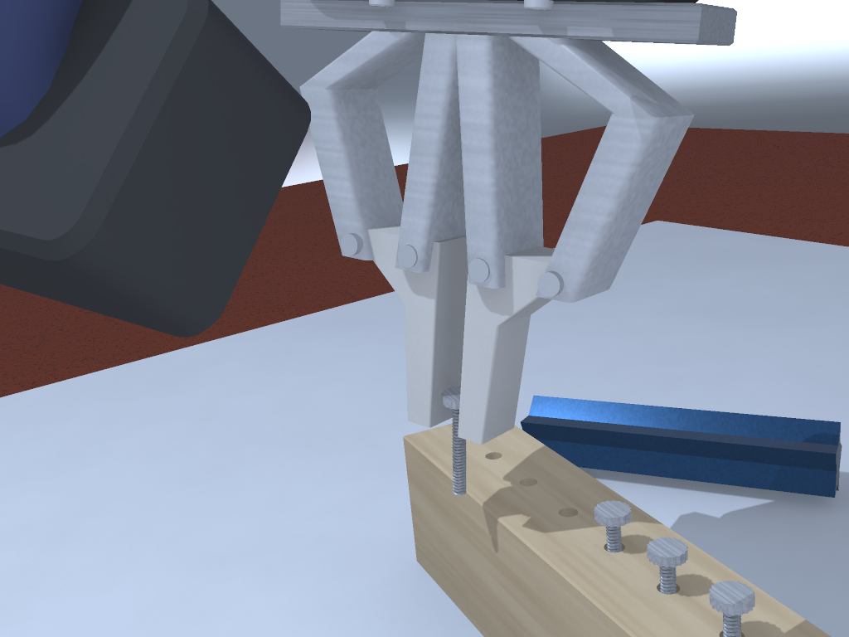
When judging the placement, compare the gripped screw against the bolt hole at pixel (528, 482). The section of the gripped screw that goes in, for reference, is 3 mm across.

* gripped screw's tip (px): [459, 492]
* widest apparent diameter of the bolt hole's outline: 18 px
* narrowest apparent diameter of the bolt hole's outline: 8 px
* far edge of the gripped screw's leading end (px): [459, 489]
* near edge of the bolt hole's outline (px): [529, 486]
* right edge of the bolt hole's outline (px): [537, 481]
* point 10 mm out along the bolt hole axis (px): [525, 442]
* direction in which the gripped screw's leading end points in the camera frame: [0.01, 0.94, 0.34]
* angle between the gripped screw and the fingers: 6°

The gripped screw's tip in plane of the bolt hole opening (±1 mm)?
no
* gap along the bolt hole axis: 6.2 mm
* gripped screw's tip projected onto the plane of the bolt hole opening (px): [461, 518]

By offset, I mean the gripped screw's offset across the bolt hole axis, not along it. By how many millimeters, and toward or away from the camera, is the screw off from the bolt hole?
15.0 mm toward the camera.

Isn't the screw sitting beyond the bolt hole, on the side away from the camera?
No

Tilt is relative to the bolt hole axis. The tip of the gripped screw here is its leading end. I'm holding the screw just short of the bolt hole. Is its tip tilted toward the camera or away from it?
Away from the camera.

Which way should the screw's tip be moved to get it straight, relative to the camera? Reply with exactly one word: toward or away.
toward

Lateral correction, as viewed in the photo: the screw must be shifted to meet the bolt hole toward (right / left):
Right

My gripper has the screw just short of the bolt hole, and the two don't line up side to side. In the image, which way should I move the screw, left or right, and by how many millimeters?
Right, 15.4 mm
